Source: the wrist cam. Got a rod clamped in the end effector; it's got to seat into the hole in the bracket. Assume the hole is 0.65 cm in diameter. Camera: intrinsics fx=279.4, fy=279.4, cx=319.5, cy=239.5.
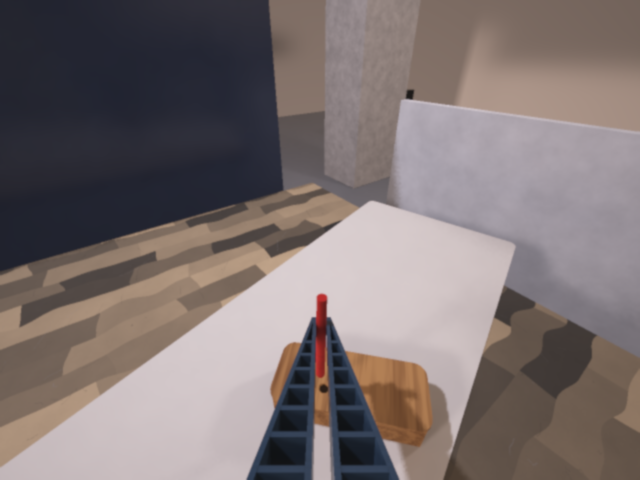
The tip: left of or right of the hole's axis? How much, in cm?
Left, 0.25 cm

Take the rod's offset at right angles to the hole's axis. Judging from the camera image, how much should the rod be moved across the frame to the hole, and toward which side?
2.5 mm toward the right

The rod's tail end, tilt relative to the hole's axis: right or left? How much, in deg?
Right, 0.5°

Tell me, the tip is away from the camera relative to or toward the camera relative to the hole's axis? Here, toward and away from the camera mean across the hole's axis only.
Away

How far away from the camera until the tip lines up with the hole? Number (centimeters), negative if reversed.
-0.16
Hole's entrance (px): [323, 388]
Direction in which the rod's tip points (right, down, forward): [-0.01, 0.83, 0.56]
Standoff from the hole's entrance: 1.53 cm
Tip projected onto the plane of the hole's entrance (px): [320, 385]
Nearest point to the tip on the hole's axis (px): [324, 376]
